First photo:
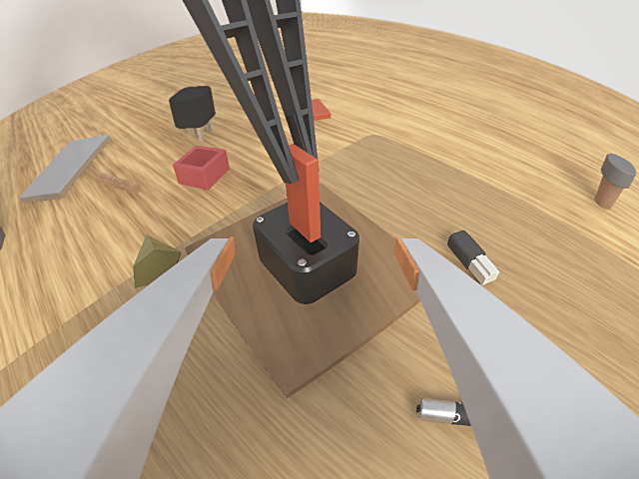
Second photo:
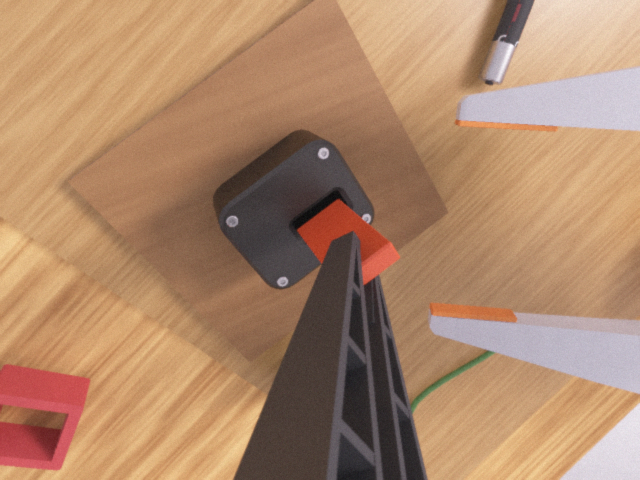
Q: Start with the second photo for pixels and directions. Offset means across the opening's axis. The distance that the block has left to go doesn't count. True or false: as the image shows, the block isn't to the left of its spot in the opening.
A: False
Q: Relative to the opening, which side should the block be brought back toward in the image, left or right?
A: Right
